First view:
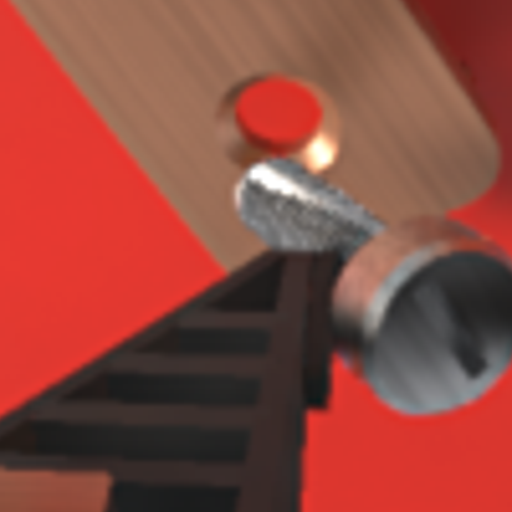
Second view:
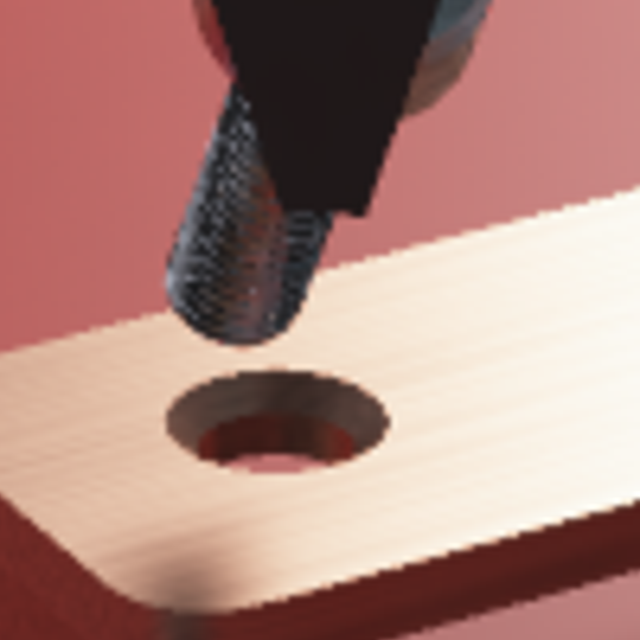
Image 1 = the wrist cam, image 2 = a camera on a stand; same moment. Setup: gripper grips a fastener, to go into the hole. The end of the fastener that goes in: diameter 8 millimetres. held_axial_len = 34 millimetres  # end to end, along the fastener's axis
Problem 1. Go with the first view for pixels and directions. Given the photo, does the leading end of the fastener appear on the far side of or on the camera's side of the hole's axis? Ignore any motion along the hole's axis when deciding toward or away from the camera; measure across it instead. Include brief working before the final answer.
The first view: tip at (272, 194), hole at (277, 127)
The second view: tip at (233, 290), hole at (277, 420)
Let g be the gap along the axis, d the offset away from the first view's camera, and s the offset to the right in the first view
s ≈ 0.5 mm
In the first view it looks 6.4 mm out along the axis: 0.53 g + 0.85 d = 6.4
In the second view it looks 7.1 mm out along the axis: 0.89 g + 0.09 d - 0.46 s = 7.1
Solving: g = 8.0 mm, d = 2.6 mm
So: far side
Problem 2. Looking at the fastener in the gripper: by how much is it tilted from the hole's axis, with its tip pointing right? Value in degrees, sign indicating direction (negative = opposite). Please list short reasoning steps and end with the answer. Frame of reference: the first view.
Tip at (272, 194)
30 mm back along its center line: (428, 313)
If it were straight, that would be at (242, 404)
The difference has a component of 170.7 px right
At about 12.63 px/mm, that's 170.7 / 12.63 = 13.5 mm
Its tail end leans asin(13.5 / 30) = 27° that way, so its tip points left
So: -27
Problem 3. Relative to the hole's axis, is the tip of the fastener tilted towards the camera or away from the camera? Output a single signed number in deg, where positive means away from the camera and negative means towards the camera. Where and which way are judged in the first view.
18
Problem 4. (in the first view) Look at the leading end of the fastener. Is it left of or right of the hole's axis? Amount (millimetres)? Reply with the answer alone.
right, 0.5 mm
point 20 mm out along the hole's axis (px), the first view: (259, 247)
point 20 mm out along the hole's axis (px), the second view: (279, 94)
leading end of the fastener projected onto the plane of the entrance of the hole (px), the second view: (232, 421)
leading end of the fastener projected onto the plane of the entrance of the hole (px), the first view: (279, 148)
